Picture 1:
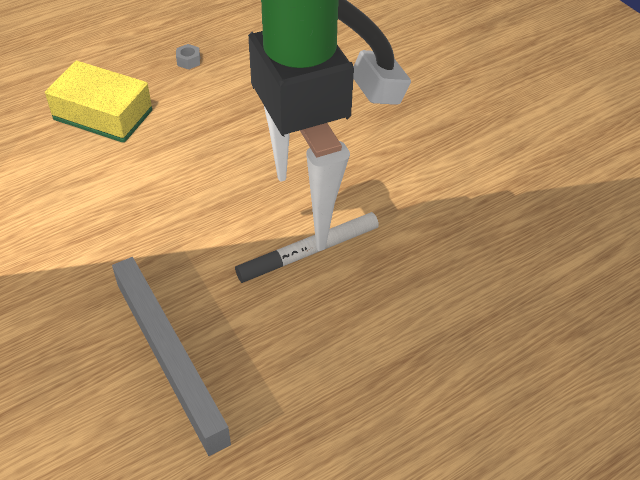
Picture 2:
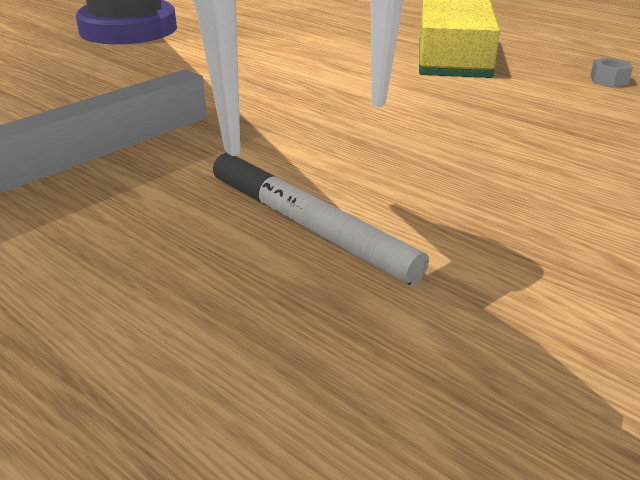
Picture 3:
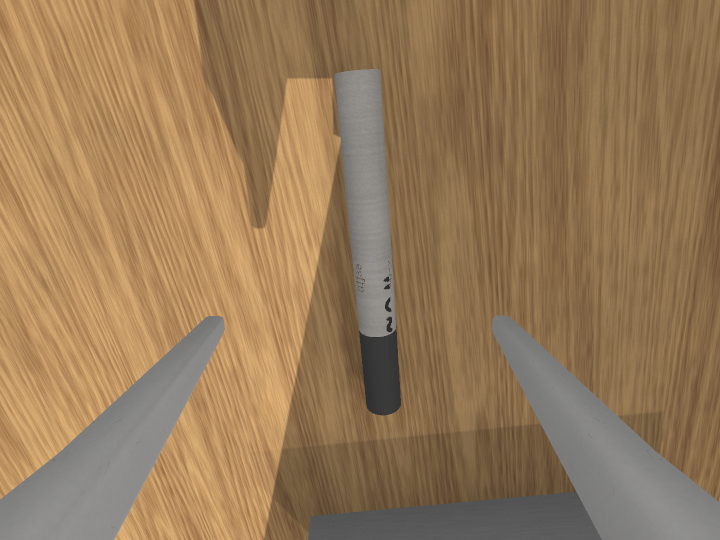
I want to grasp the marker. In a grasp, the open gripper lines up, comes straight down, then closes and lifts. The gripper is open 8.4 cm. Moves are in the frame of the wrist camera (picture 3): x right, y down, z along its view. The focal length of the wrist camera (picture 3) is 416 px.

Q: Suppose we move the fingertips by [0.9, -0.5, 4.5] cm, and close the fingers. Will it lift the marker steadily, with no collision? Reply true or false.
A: true
